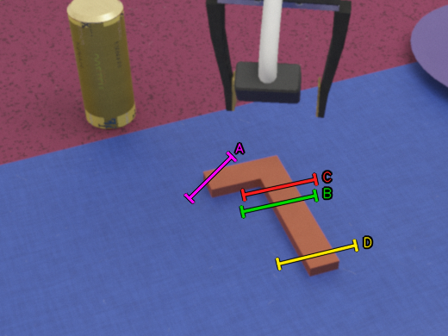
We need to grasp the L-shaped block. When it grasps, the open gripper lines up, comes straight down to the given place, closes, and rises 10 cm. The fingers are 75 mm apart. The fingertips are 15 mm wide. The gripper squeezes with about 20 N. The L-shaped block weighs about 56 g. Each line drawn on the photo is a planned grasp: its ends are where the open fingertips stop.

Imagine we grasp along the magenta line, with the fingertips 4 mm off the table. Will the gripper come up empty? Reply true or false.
true
